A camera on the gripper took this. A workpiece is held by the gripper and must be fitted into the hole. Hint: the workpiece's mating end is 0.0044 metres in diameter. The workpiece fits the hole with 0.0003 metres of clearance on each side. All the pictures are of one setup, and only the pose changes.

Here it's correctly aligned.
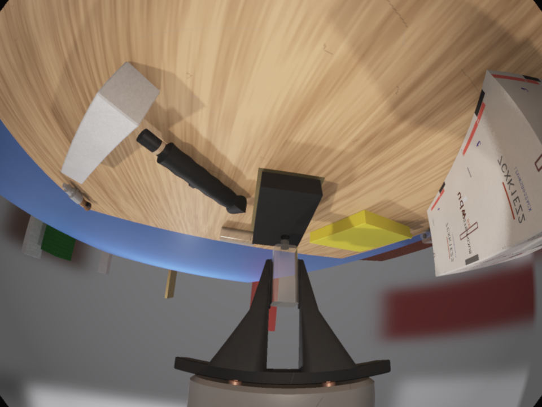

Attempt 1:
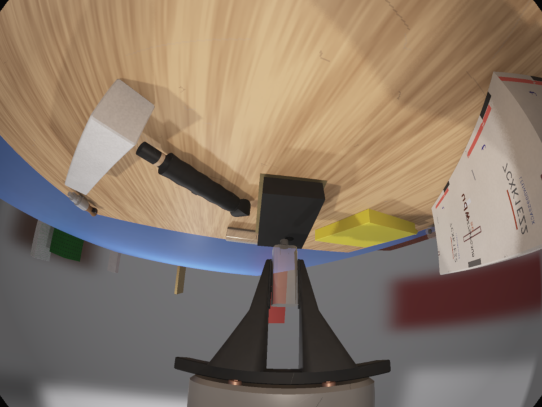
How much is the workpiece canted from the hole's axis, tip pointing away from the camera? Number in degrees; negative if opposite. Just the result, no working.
-2.9
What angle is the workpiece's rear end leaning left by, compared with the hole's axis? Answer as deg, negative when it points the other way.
-0.8
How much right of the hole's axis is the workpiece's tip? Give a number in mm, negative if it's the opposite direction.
-2.8
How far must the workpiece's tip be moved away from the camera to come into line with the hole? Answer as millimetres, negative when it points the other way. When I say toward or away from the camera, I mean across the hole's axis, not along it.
2.7
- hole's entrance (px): (289, 238)
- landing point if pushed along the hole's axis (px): (284, 236)
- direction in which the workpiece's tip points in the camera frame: [0.02, -0.81, 0.59]
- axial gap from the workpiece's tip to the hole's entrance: 2.5 mm

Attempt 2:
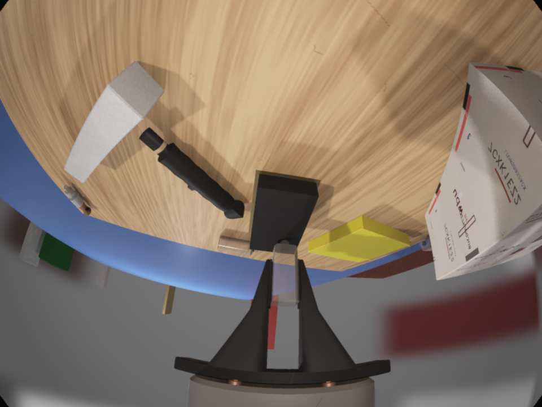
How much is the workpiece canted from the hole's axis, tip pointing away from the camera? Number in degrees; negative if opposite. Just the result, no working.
-0.2
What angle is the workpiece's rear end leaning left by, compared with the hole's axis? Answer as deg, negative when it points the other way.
-0.1
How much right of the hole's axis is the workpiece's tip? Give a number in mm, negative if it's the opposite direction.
1.6
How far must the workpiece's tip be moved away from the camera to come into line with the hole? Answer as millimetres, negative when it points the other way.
0.2
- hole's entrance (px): (282, 241)
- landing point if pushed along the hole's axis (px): (284, 241)
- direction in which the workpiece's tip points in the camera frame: [0.04, -0.69, 0.72]
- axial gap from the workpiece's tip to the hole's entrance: 0.3 mm

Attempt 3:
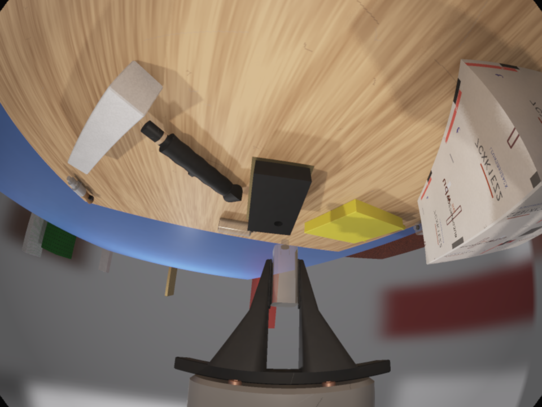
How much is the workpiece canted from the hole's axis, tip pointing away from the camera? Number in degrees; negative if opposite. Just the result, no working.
-2.0
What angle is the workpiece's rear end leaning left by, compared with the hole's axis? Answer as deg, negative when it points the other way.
0.1
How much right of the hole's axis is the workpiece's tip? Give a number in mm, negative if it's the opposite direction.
3.9
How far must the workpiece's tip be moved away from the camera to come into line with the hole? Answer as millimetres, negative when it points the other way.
1.2
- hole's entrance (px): (278, 223)
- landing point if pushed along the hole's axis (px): (285, 222)
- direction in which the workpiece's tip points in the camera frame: [0.04, -0.78, 0.63]
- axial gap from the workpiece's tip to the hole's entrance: 12.1 mm

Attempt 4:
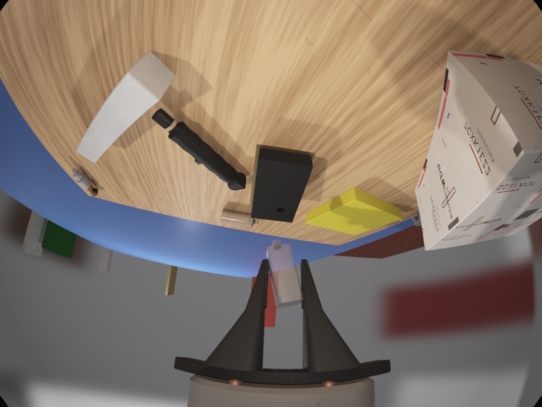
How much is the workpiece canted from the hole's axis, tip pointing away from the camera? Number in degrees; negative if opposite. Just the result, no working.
-1.6
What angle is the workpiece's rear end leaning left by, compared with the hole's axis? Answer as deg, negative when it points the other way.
-12.6
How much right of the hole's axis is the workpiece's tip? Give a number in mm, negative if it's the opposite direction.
-2.3
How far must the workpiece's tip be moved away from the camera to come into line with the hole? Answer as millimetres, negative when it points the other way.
-0.1
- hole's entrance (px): (280, 210)
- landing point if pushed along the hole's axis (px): (276, 210)
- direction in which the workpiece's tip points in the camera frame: [-0.18, -0.76, 0.63]
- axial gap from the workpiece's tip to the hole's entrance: 21.4 mm

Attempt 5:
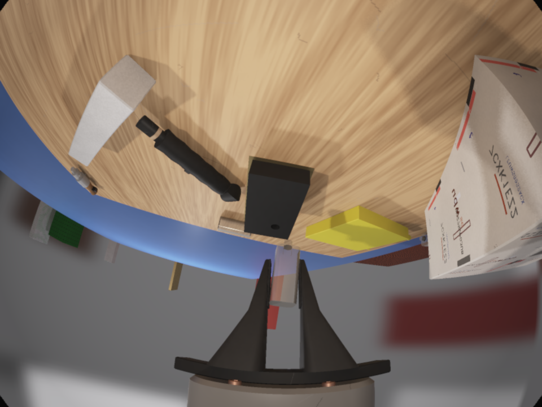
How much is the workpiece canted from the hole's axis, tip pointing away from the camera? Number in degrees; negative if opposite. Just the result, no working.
0.2
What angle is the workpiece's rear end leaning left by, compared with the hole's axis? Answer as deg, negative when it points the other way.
0.6
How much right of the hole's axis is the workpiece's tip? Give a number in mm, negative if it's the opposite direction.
7.9
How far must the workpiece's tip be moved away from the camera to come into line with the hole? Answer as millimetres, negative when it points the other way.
-1.9
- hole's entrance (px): (275, 227)
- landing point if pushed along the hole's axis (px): (289, 230)
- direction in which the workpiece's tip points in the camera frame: [0.13, -0.75, 0.65]
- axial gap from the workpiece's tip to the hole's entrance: 7.3 mm

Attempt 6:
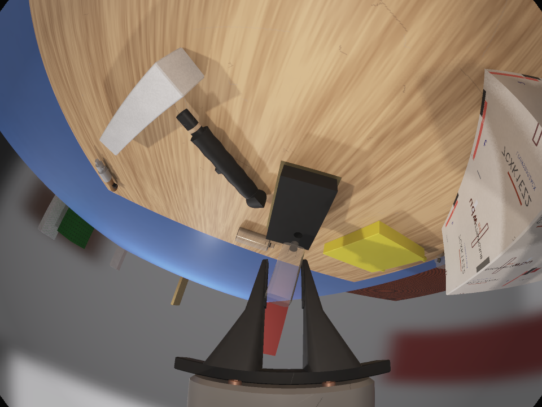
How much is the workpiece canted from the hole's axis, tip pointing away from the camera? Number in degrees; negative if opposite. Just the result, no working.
0.4
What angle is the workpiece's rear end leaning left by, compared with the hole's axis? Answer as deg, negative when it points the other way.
4.7
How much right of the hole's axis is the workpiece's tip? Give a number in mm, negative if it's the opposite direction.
-1.0
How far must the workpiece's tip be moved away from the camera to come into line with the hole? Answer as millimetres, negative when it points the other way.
-1.2
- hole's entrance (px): (298, 235)
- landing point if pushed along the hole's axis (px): (296, 236)
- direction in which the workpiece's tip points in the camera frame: [0.29, -0.63, 0.72]
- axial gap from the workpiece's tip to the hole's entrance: 5.2 mm

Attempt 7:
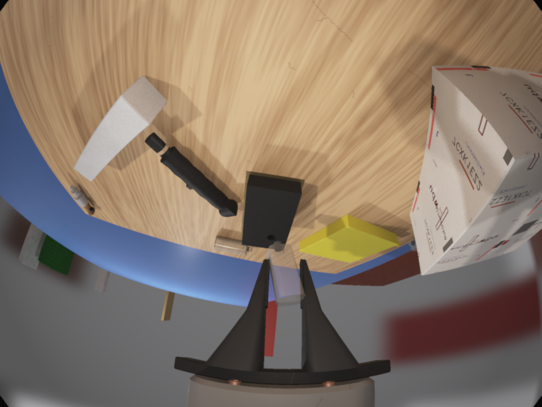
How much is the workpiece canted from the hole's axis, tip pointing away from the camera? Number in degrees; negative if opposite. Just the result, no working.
2.9
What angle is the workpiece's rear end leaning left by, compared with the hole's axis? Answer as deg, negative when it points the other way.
-11.5
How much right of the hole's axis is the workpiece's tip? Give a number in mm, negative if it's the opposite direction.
3.6
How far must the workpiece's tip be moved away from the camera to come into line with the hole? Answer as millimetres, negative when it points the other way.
5.3
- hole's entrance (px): (271, 237)
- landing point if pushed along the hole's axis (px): (277, 232)
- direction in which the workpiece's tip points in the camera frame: [-0.15, -0.61, 0.77]
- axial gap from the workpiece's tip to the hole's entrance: 8.3 mm
